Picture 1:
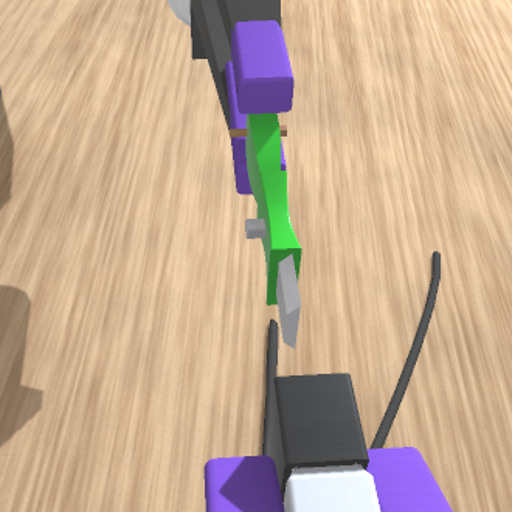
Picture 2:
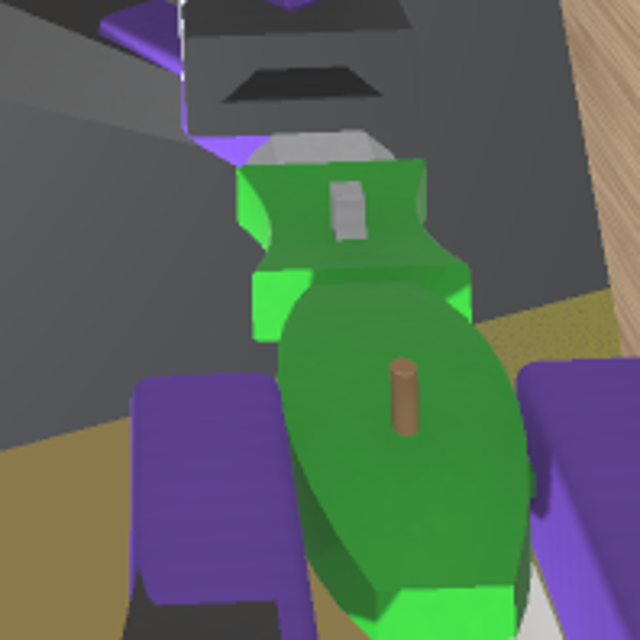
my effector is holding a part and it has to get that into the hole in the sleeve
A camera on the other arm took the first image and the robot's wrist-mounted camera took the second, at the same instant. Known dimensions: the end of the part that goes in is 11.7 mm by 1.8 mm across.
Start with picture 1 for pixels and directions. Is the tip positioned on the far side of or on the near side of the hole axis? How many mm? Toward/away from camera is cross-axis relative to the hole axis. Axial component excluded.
0.0 mm

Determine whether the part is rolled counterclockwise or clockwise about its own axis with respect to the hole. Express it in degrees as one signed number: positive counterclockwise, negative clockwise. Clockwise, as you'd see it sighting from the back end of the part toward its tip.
0

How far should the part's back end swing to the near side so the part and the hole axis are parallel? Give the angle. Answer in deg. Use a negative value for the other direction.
0

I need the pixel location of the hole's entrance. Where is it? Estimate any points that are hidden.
x=305, y=415

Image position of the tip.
x=291, y=328

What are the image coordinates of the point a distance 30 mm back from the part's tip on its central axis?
x=264, y=157

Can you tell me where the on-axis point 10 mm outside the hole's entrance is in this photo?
x=292, y=334

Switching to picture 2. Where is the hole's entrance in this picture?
x=302, y=83

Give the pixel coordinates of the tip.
x=318, y=143

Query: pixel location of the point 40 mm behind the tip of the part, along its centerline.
x=422, y=528

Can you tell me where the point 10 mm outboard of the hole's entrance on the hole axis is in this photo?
x=317, y=138

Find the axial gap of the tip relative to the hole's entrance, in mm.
10.7 mm

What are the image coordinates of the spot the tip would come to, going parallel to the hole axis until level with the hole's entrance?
x=302, y=83

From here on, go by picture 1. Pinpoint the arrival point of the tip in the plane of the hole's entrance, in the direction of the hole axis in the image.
x=305, y=415
